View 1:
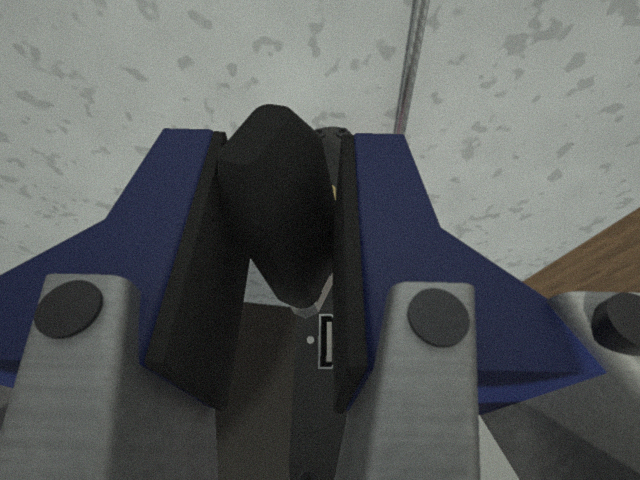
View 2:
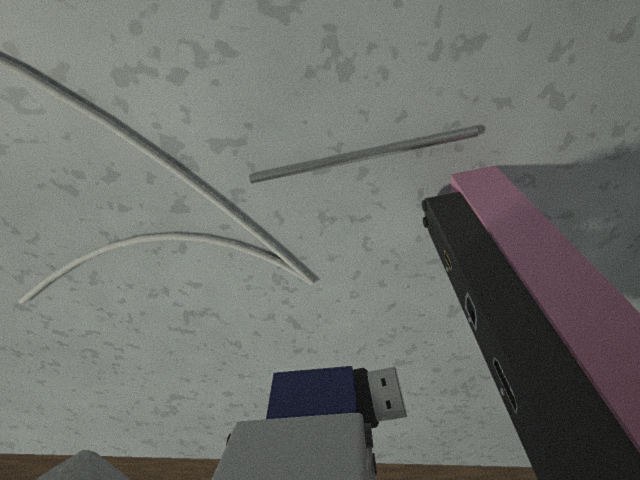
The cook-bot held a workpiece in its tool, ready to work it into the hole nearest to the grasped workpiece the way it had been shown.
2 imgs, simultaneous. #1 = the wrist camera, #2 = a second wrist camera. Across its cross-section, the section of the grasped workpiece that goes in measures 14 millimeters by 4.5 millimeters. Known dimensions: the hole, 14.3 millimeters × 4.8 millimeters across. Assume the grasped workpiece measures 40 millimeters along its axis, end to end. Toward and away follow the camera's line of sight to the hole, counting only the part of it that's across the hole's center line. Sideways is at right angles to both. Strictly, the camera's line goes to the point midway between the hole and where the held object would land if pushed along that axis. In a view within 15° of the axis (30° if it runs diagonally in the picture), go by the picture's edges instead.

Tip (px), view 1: [319, 288]
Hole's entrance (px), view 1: [329, 340]
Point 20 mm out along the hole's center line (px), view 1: [325, 312]
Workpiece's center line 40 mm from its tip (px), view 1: [256, 134]
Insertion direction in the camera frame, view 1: [0.06, 0.57, 0.82]
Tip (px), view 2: [401, 390]
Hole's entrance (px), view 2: [504, 382]
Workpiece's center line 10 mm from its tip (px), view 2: [368, 396]
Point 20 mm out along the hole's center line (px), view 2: [432, 390]
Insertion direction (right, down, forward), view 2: [0.97, -0.18, -0.14]
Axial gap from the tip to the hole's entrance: 29.0 mm
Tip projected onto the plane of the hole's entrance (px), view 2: [502, 379]
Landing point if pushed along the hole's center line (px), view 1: [325, 334]
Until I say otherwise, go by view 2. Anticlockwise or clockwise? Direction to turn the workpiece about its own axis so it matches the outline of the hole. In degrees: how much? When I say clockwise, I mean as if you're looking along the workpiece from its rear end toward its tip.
Anticlockwise, 25.3°
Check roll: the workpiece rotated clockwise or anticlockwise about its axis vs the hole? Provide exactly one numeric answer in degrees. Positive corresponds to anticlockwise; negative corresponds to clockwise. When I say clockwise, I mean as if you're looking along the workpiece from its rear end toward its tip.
-25.3
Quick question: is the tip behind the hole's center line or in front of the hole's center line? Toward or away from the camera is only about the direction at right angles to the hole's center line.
Behind
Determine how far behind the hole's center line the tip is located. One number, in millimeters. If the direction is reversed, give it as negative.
1.5
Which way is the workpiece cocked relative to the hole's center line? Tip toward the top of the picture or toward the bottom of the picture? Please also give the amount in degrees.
Up, 3.1°
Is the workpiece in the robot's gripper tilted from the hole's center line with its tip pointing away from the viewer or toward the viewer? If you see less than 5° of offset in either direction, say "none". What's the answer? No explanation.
Toward
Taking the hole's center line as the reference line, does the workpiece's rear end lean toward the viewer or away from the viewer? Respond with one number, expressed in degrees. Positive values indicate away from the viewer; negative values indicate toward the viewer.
6.1
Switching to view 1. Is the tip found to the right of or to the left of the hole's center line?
Left
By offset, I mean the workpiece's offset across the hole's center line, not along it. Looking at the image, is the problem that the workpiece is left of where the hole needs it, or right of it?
It's left of it.
